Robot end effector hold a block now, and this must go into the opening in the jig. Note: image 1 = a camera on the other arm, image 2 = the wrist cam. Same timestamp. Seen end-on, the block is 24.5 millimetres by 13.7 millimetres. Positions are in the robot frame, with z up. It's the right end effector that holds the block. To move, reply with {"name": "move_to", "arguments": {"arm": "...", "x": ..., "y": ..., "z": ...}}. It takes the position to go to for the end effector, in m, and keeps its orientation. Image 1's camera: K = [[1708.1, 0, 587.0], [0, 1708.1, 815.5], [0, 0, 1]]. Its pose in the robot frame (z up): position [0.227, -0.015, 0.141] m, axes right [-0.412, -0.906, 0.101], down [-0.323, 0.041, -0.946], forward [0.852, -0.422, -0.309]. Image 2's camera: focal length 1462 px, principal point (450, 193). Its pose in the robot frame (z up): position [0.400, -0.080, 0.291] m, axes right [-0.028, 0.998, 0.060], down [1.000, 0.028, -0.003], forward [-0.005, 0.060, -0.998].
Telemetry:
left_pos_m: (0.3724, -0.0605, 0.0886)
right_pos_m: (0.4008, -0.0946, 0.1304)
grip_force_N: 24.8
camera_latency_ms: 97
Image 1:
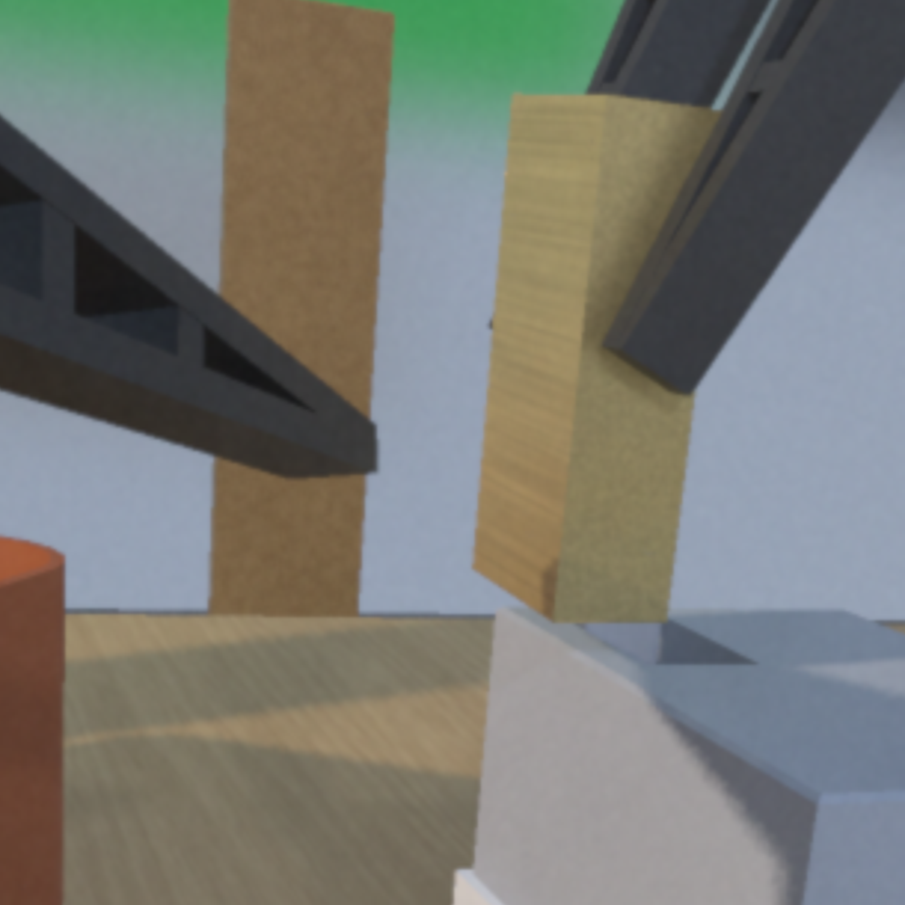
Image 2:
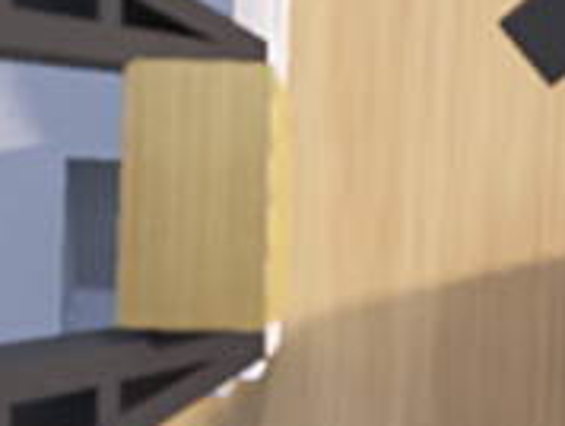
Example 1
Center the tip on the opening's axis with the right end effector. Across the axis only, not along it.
{"name": "move_to", "arguments": {"arm": "right", "x": 0.4075, "y": -0.1102, "z": 0.1304}}
